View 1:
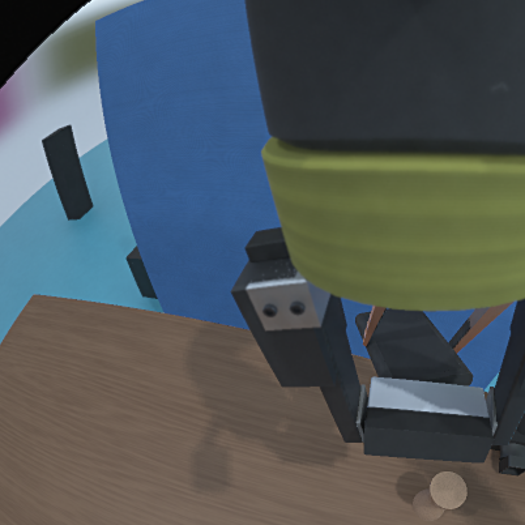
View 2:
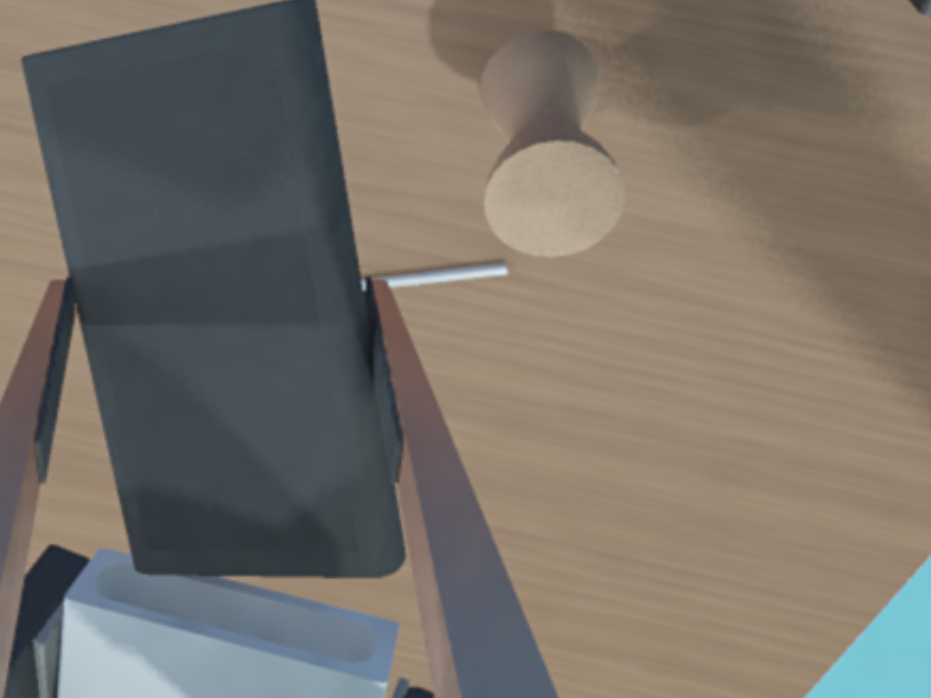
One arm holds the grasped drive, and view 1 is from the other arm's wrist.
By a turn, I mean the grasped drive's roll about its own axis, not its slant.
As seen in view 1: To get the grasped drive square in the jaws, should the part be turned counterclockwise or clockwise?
Clockwise
